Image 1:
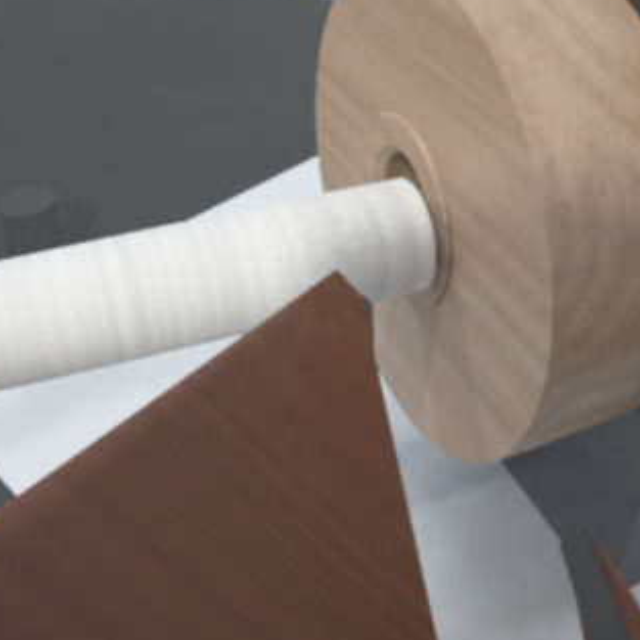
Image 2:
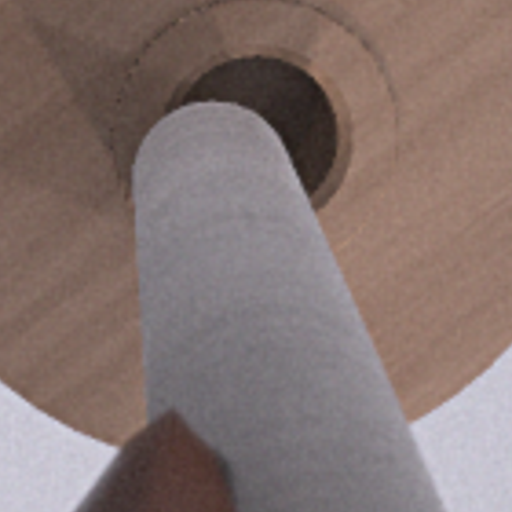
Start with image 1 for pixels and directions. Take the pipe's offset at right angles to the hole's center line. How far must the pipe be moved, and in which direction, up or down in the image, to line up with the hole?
4.5 mm up
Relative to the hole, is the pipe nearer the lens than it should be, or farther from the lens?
Nearer
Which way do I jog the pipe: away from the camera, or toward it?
away
